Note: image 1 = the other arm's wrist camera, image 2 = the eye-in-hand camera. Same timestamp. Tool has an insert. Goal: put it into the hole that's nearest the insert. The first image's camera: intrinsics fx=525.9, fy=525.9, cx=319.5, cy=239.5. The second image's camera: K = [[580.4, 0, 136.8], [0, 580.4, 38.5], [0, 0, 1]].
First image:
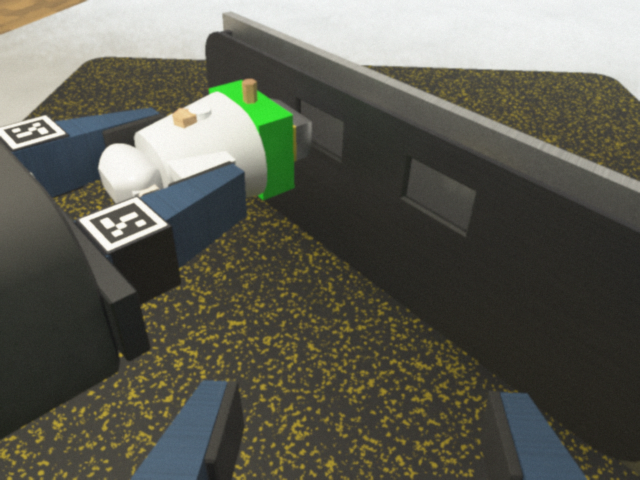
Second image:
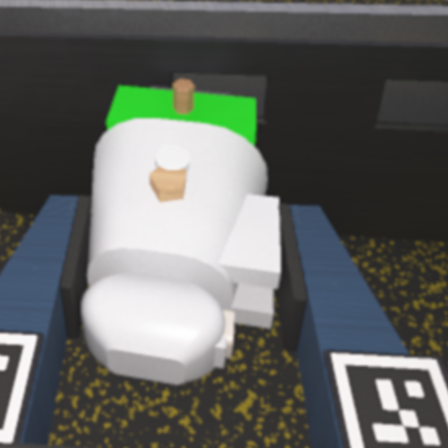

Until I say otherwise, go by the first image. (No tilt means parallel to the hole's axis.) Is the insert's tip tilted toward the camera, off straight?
Yes.
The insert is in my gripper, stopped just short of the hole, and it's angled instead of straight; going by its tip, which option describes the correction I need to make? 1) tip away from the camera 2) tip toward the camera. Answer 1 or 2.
1
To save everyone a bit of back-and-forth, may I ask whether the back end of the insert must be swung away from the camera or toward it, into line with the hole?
Toward
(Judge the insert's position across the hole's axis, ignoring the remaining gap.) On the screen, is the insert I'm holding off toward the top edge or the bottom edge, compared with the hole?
top
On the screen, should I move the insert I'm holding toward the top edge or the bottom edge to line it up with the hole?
bottom
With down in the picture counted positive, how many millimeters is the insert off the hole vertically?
-4.3 mm
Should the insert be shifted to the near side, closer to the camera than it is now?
Yes
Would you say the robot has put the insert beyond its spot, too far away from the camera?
Yes
